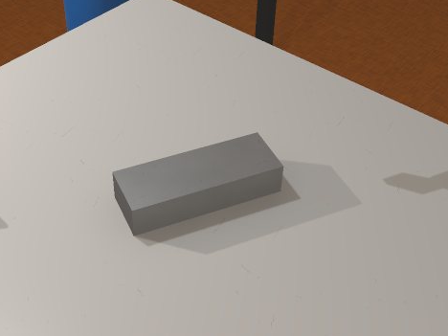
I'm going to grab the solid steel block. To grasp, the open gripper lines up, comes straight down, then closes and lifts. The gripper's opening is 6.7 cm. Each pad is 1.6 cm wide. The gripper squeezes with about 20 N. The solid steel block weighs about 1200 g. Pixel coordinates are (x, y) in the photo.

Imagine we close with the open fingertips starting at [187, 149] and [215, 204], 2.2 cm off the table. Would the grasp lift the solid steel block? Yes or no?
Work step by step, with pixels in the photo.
Way in: clear.
The fingers overlap it by 0.6 cm from their tips.
Width at the pads: 4.6 cm
Once gripped, the pads press on it head-on.
Weight: about 1200 g
Center of mass: [198, 181], 0.1 cm horizontally from the middle of where it's gripped
The pads can hold that.
Answer: Yes
